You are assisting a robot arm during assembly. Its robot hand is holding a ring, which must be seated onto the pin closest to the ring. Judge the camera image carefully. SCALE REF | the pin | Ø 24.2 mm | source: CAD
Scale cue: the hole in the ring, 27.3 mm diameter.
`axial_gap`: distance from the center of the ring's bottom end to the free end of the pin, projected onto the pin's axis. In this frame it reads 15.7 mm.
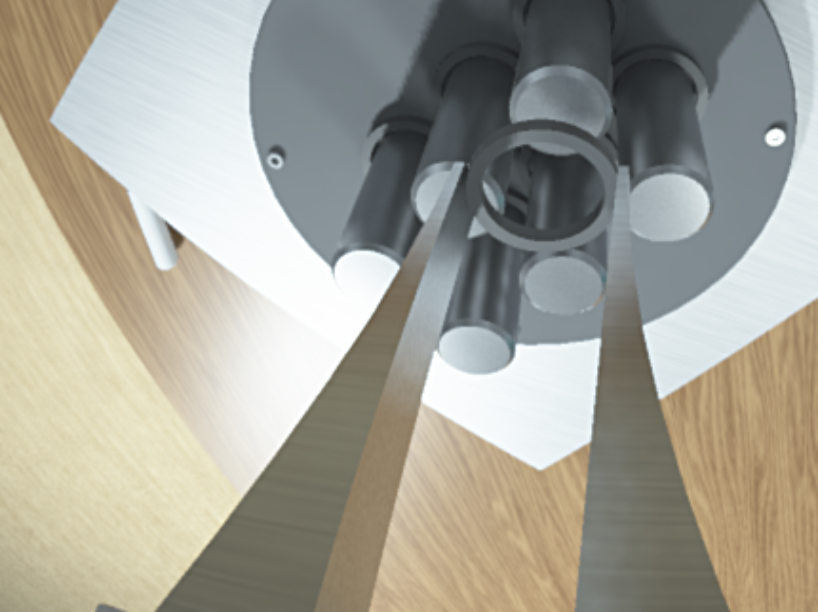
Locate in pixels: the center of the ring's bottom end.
(543,182)
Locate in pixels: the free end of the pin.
(560,115)
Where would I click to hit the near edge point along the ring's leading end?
(549,118)
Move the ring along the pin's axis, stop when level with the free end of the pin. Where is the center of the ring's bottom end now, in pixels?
(547,144)
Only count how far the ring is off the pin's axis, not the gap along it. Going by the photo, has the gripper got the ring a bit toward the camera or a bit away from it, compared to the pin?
A bit away from the camera, 8 mm.
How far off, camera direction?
8 mm too far from the camera.
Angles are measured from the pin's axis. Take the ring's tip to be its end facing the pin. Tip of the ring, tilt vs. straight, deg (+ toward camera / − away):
3°
